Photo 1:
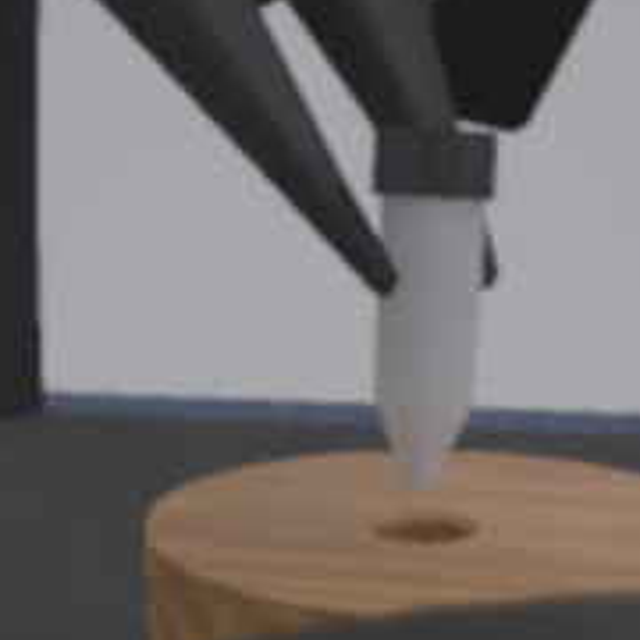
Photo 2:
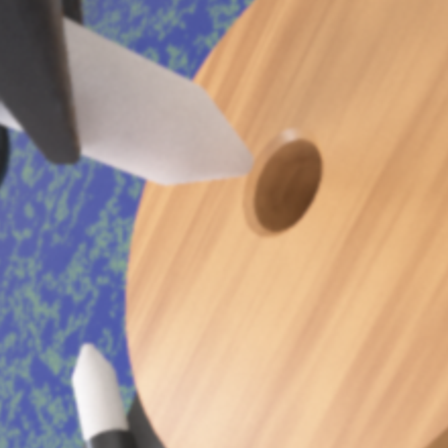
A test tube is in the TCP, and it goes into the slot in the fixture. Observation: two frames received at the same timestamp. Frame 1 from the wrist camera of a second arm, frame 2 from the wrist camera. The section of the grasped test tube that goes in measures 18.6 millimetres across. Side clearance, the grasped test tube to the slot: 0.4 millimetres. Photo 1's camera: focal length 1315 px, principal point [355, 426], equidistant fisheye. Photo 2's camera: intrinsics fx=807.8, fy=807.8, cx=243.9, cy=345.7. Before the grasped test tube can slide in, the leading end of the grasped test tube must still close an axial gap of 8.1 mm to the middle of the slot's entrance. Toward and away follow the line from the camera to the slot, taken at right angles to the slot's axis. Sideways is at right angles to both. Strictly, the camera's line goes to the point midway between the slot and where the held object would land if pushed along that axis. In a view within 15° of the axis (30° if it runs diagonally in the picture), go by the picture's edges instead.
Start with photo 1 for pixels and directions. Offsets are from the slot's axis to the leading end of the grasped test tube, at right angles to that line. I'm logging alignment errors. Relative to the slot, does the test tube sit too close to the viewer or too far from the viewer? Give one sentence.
It sits too close to the viewer.
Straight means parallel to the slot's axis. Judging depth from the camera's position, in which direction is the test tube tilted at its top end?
Away from the camera's position
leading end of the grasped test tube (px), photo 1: [418, 486]
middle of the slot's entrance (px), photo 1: [421, 525]
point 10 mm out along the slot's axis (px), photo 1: [422, 473]
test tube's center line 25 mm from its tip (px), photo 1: [425, 351]
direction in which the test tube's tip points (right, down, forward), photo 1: [-0.04, 0.98, 0.17]
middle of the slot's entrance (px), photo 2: [281, 182]
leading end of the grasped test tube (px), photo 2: [245, 164]
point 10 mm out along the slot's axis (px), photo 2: [243, 164]
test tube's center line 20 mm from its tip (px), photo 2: [163, 128]
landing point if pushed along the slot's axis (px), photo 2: [275, 178]
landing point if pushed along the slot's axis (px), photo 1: [418, 528]
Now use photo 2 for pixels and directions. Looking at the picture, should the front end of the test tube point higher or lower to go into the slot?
lower
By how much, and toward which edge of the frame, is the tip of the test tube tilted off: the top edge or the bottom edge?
2° toward the top edge
